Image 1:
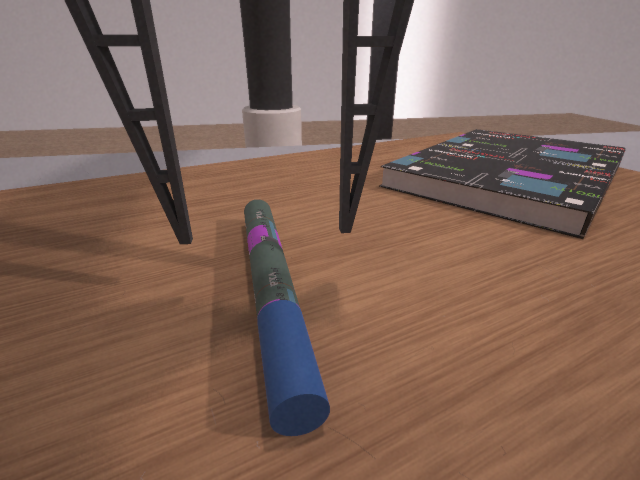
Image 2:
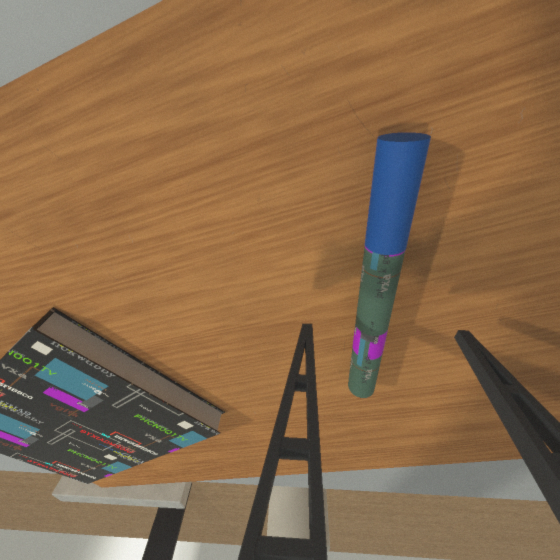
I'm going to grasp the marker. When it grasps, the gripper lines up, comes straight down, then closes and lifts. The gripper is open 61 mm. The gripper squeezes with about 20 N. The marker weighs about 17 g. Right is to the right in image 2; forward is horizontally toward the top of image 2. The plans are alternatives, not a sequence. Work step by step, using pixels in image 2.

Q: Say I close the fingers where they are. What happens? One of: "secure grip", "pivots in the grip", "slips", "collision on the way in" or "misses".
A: Open fingertips: (312, 327) and (456, 333)
Their height above the table: 25 mm
Way in: clear.
Between the pads: nothing. They close 9 mm short of it.
Answer: misses

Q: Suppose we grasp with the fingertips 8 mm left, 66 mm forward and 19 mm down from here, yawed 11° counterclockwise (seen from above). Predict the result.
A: Open fingertips: (301, 171) and (487, 137)
Their height above the table: 7 mm
Way in: clear.
The fingers overlap it by 9 mm from their tips.
Width at the pads: 15 mm
Once gripped, the pads press on it about 5° from head-on.
Weight: about 17 g
Center of mass: (375, 299), 64 mm horizontally from the middle of where it's gripped
The pads can hold that.
Answer: It's held firmly, and lifts cleanly.

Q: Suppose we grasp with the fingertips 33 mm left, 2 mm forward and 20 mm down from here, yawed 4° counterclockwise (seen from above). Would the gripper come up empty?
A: Open fingertips: (243, 296) and (369, 293)
Their height above the table: 6 mm
Way in: a finger hits the marker at (380, 303).
Answer: Yes
